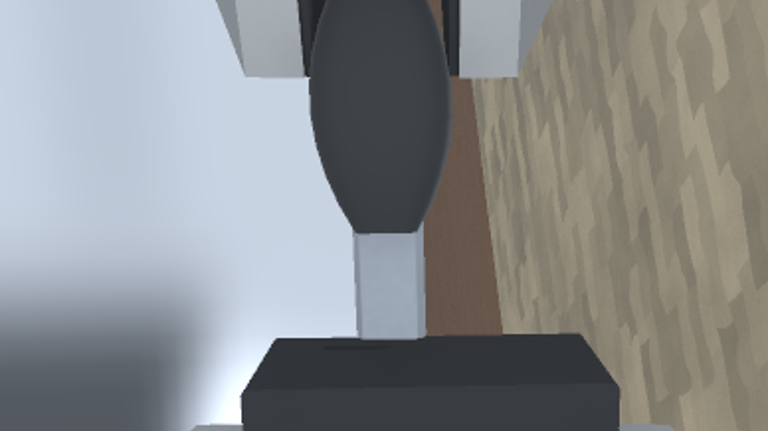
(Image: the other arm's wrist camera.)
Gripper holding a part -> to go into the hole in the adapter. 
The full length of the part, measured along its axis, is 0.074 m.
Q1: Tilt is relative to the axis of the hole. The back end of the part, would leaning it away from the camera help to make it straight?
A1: No
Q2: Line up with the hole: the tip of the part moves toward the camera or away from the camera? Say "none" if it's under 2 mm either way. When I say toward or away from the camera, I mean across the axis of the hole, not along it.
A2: away
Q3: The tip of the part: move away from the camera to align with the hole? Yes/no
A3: yes
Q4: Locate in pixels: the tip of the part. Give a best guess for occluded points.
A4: [391, 338]
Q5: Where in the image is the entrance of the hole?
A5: [356, 347]
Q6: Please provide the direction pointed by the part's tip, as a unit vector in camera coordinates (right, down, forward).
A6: [0.02, 0.97, 0.23]
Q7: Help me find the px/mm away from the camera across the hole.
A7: 2.3
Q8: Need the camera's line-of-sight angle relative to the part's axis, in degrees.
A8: 83°
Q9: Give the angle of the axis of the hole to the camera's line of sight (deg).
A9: 78°
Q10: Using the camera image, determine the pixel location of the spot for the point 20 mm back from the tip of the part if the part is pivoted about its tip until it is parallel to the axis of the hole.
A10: [383, 88]
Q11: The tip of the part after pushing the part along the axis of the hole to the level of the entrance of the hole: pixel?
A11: [392, 372]
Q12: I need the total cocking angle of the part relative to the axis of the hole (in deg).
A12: 5°
